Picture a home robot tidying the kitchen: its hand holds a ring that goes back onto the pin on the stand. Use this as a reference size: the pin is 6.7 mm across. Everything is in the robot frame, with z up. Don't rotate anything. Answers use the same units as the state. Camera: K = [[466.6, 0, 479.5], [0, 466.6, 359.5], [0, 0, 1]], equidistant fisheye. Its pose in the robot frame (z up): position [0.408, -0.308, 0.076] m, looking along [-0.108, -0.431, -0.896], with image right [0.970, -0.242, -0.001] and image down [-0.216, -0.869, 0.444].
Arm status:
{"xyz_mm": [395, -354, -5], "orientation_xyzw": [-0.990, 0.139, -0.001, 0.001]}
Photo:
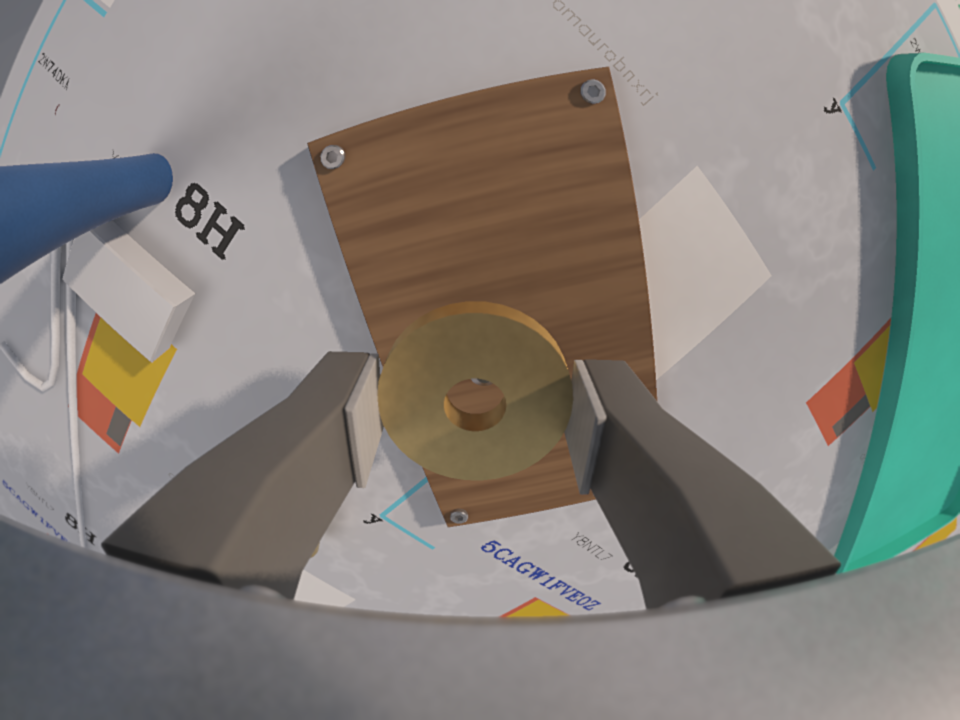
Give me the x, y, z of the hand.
[395, -354, -5]
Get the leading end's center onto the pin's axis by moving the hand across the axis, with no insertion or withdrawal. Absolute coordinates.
[397, -354, -5]
